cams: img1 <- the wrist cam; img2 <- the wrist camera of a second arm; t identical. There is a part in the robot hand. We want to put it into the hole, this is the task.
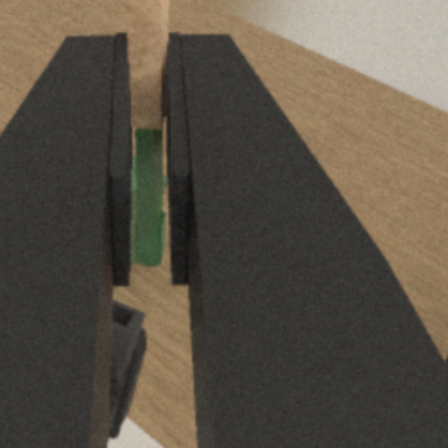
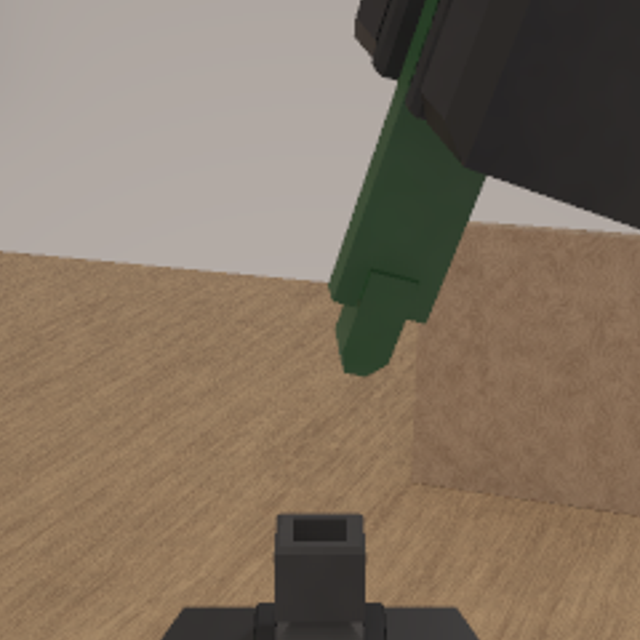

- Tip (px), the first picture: [150, 262]
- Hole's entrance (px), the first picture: [118, 314]
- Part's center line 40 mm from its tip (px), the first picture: [148, 14]
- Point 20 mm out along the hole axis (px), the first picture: [153, 197]
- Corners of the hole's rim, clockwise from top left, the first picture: [110, 302], [135, 312], [126, 327], [101, 316]
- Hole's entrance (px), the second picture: [319, 529]
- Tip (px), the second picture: [352, 369]
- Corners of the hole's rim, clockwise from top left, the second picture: [293, 518], [346, 518], [347, 541], [292, 541]
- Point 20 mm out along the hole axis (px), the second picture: [319, 261]
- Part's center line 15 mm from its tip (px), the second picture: [427, 171]
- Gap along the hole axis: 12 mm
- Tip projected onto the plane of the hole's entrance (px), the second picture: [350, 514]
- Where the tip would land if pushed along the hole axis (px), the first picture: [129, 330]
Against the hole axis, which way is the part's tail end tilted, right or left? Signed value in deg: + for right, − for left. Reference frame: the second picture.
18
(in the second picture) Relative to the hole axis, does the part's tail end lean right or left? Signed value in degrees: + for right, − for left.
18
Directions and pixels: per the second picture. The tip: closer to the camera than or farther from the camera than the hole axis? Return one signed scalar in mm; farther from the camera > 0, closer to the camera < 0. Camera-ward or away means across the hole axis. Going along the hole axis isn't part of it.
3
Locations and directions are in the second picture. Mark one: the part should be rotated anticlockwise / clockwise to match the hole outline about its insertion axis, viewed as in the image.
clockwise
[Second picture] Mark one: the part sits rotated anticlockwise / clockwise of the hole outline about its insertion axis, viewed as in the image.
anticlockwise
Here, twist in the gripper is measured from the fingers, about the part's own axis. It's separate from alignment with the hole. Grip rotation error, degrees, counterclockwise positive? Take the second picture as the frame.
-10°
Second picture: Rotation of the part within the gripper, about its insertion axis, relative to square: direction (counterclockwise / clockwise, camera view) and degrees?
clockwise, 10°
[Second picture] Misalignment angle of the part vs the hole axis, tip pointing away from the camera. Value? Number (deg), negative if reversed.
10
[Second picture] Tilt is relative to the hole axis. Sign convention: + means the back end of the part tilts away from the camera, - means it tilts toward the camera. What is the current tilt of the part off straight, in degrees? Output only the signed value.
-10
